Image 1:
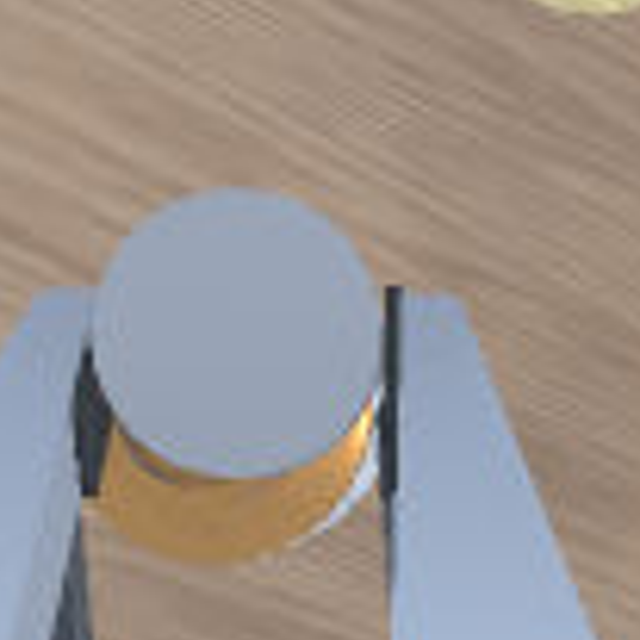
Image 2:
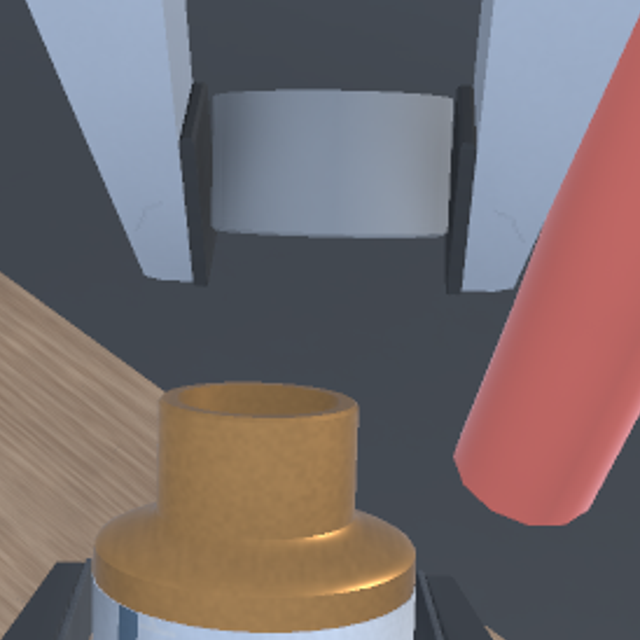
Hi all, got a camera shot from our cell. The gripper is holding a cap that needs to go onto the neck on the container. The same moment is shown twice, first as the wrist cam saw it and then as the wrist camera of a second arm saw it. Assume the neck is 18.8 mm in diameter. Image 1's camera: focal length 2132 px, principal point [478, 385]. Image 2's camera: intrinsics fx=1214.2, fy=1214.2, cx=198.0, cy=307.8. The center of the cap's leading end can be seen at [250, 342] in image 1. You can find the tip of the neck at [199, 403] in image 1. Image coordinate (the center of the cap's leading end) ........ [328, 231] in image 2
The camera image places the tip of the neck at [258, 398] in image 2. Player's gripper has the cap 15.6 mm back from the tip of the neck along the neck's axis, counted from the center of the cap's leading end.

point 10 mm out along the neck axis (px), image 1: [186, 399]
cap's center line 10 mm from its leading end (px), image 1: [239, 334]
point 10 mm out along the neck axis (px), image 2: [260, 292]
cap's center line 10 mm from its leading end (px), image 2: [331, 125]
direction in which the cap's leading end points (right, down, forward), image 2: [-0.02, 0.99, 0.11]
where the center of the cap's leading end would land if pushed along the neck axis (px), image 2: [322, 392]
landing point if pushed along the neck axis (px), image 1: [265, 352]

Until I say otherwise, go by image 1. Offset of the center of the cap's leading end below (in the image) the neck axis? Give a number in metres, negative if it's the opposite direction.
-0.005
